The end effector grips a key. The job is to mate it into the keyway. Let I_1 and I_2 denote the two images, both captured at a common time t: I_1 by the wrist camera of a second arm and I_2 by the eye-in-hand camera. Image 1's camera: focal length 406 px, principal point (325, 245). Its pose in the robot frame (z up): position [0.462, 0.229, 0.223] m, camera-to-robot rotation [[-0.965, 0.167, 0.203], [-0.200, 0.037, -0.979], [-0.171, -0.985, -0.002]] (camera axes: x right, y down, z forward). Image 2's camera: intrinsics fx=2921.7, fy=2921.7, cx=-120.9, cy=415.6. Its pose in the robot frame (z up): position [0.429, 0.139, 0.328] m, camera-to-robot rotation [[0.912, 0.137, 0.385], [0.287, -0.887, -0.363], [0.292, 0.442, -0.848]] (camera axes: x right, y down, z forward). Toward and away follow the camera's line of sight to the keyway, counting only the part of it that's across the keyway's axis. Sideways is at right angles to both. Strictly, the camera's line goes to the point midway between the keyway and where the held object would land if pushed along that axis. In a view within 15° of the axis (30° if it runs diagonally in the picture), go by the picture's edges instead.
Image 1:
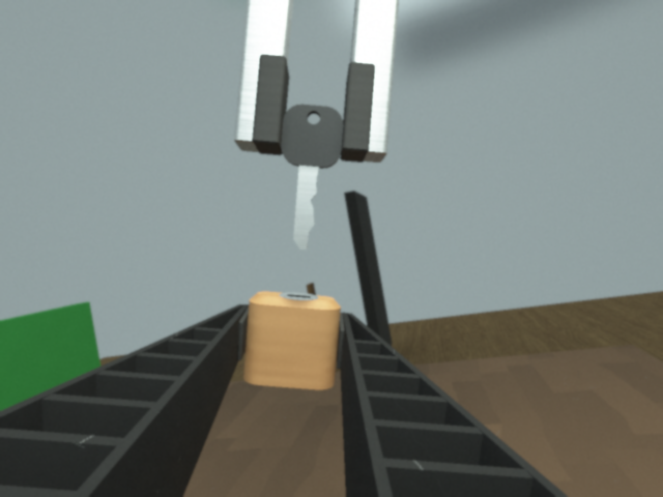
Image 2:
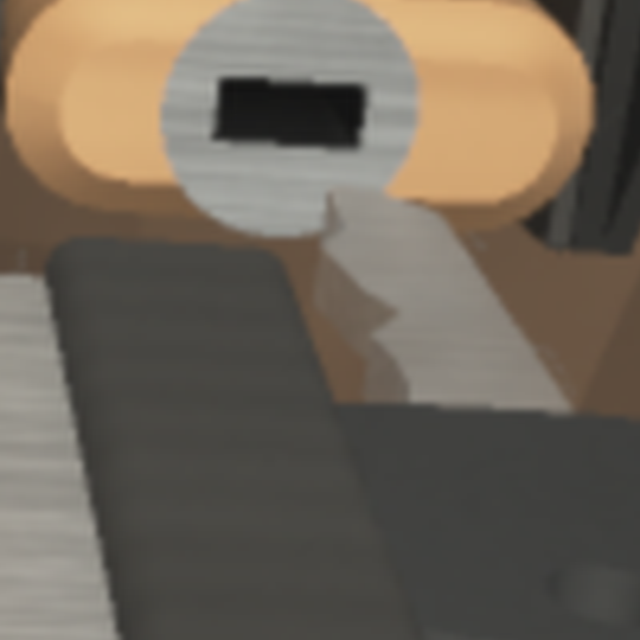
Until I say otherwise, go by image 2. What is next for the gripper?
It's lined up and straight, so guide it straight in.
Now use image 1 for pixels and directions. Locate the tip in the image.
(303, 249)
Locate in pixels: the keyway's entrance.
(298, 296)
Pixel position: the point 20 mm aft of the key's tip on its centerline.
(308, 184)
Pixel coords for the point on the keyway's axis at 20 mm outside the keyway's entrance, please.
(304, 232)
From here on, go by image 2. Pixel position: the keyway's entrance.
(290, 113)
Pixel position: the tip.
(346, 214)
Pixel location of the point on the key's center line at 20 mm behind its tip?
(452, 393)
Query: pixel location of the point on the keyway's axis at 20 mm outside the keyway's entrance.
(375, 256)
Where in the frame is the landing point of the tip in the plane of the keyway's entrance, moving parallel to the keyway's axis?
(286, 112)
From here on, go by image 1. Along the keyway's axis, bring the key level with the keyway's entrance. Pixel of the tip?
(299, 296)
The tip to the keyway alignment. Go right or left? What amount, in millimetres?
0.2 mm left
